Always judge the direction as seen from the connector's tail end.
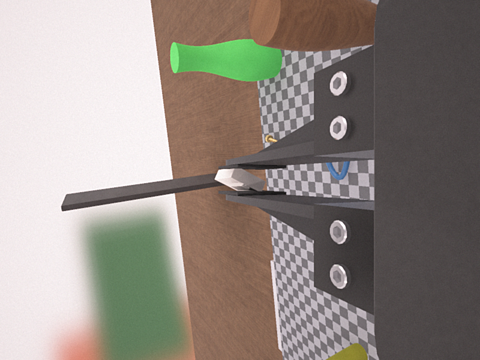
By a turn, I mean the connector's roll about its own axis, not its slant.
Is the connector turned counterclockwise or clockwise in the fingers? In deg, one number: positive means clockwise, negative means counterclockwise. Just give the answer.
25
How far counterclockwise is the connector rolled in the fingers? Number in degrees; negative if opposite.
-25
